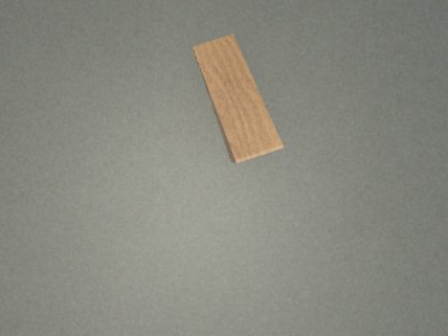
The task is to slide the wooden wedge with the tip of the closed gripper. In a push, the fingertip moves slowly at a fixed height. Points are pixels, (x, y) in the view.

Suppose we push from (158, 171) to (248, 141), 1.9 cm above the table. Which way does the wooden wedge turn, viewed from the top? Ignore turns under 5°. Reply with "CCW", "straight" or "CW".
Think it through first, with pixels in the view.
In the view, it goes mostly right.
The center of mass is at (239, 111).
The push's line passes below the center of mass.
Pushing right, below the center of mass, turns it counterclockwise.
Answer: CCW
